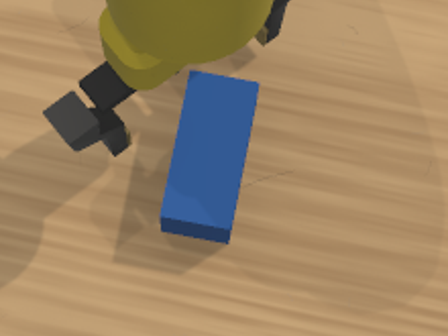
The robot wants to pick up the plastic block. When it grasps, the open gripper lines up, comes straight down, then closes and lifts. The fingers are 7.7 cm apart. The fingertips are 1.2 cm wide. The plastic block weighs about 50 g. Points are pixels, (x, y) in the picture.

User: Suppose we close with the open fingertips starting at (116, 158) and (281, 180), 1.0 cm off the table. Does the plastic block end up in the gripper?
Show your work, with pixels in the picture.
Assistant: Way in: clear.
The fingers overlap it by 1.5 cm from their tips.
Width at the pads: 3.2 cm
Once gripped, the pads press on it head-on.
Weight: about 50 g
Center of mass: (209, 158), 0.5 cm horizontally from the middle of where it's gripped
The pads can hold that.
Answer: Yes.
